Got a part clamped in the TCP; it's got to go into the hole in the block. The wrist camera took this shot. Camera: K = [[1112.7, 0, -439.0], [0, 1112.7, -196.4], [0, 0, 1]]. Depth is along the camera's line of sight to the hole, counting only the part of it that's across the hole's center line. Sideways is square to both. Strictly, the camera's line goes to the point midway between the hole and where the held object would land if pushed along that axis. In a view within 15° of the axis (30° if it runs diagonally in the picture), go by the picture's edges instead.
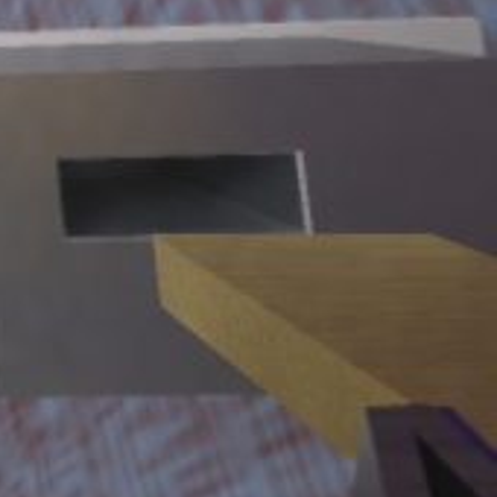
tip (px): [293, 270]
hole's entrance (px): [182, 196]
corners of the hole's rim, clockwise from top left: [59, 160], [298, 154], [308, 233], [67, 238]
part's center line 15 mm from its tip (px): [376, 315]
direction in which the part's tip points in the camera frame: [0.17, 0.15, 0.97]
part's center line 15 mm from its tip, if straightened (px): [394, 319]
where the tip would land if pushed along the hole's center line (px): [183, 216]

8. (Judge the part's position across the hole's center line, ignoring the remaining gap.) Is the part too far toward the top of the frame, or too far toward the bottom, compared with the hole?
Too far toward the bottom

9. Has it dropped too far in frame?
Yes

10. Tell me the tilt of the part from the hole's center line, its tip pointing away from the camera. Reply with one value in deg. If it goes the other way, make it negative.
5.4

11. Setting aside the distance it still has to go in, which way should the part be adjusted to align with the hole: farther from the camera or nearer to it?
Nearer
